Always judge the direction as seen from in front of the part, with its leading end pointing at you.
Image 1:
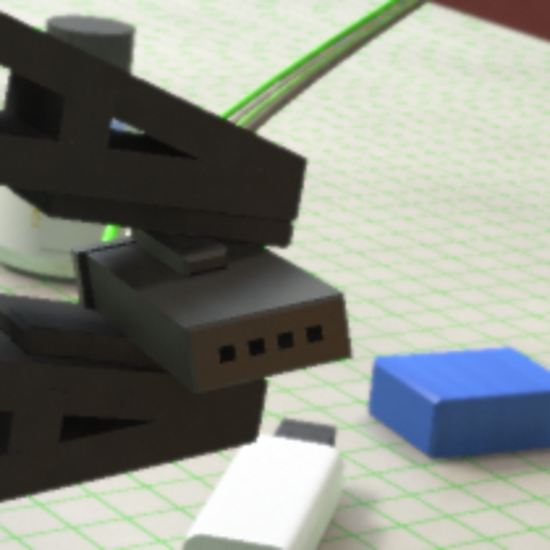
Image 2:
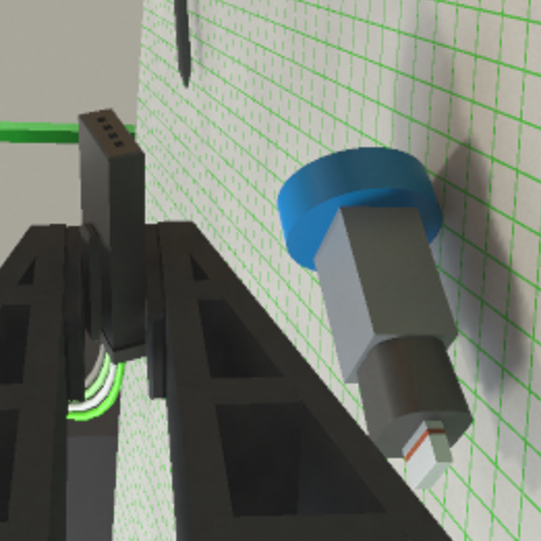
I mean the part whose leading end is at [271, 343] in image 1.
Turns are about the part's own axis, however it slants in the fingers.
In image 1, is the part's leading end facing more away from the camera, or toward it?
toward

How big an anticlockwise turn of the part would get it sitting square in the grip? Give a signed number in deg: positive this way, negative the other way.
-19
